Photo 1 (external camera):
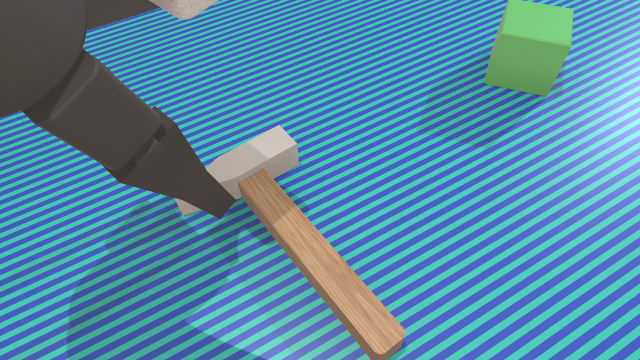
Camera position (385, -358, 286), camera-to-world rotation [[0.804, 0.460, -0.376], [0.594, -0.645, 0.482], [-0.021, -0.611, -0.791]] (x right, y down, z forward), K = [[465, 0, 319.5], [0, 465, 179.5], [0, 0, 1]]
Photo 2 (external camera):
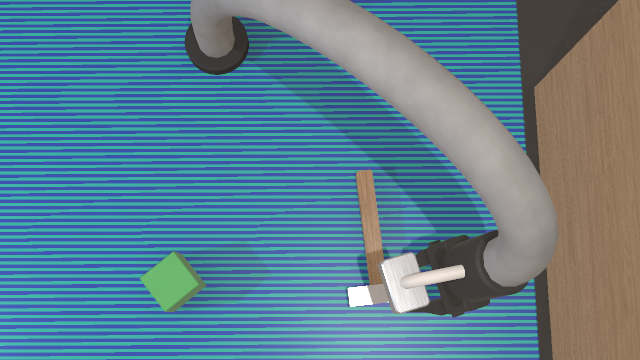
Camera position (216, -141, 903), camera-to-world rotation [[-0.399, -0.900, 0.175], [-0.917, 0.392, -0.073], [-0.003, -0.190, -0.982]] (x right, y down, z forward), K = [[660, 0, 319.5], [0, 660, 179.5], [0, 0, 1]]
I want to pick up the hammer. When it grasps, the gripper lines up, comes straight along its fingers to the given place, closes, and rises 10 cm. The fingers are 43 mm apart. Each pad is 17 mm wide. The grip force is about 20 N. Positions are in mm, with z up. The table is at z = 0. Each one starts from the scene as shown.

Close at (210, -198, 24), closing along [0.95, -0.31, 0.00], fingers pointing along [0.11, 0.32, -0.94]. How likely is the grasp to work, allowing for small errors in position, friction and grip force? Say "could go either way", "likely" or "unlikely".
likely

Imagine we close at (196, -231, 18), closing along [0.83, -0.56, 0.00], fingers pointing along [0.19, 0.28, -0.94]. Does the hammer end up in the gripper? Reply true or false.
true

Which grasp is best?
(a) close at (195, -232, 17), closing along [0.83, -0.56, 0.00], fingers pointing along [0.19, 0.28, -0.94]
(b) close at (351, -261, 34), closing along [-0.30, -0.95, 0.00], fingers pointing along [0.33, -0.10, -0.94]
(a)
